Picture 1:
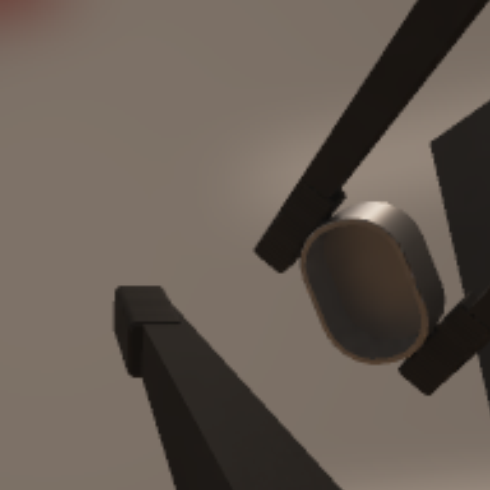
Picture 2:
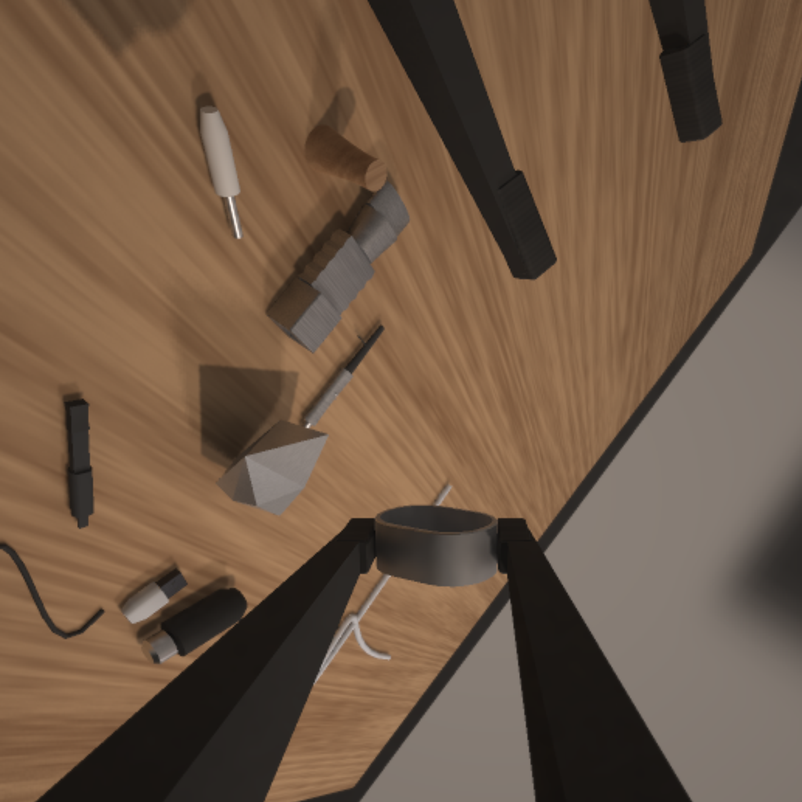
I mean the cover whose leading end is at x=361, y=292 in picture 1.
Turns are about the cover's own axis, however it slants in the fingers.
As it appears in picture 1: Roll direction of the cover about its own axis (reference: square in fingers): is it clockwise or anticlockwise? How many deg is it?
32° clockwise

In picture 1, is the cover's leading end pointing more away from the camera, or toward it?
toward
